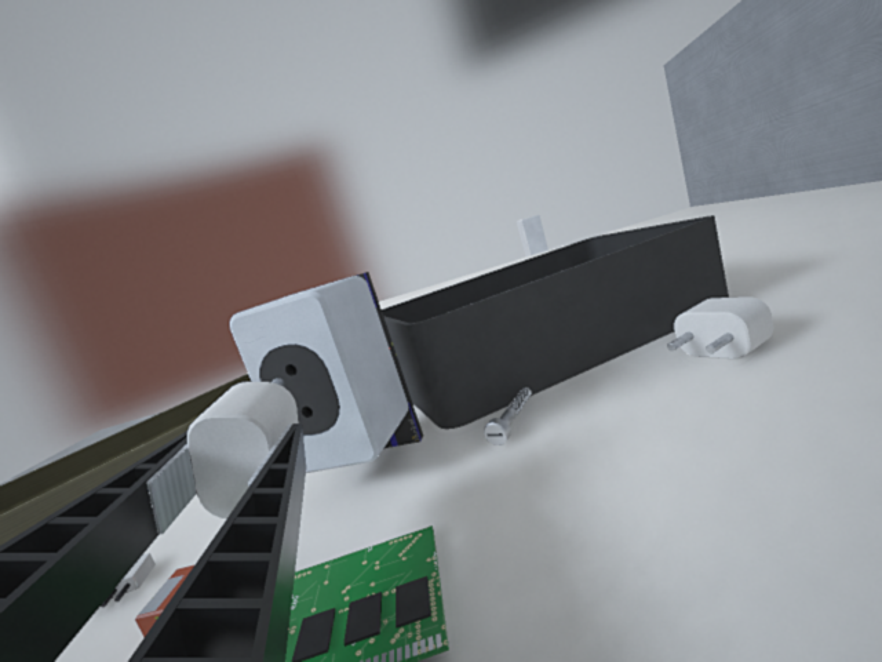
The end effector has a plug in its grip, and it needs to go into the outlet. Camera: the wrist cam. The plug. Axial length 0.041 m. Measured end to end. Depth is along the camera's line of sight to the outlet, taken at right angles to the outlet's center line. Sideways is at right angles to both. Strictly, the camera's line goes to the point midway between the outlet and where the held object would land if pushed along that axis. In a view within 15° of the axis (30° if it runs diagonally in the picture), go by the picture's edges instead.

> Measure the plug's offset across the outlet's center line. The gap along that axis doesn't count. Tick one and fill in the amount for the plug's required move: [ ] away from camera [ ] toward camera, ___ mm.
Away from camera, 1.2 mm

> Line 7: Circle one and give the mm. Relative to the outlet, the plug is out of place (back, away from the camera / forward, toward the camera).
Forward, toward the camera, 1.2 mm

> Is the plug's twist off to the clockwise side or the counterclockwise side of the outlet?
clockwise

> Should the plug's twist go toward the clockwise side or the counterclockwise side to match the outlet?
counterclockwise

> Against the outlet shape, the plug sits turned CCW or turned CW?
CW

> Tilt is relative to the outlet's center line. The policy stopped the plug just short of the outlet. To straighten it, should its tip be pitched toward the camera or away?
Its tip should be pitched toward the camera.

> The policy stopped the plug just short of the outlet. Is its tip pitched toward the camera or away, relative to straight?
Its tip is pitched away from the camera.

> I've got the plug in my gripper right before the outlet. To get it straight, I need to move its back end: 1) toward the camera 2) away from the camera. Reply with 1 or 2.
2

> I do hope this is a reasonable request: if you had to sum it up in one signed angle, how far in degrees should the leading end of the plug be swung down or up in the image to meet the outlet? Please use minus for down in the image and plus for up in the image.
-8°

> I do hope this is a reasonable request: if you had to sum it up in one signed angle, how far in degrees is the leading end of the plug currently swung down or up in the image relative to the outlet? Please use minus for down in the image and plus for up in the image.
+8°

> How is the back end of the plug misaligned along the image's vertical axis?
Tilted down
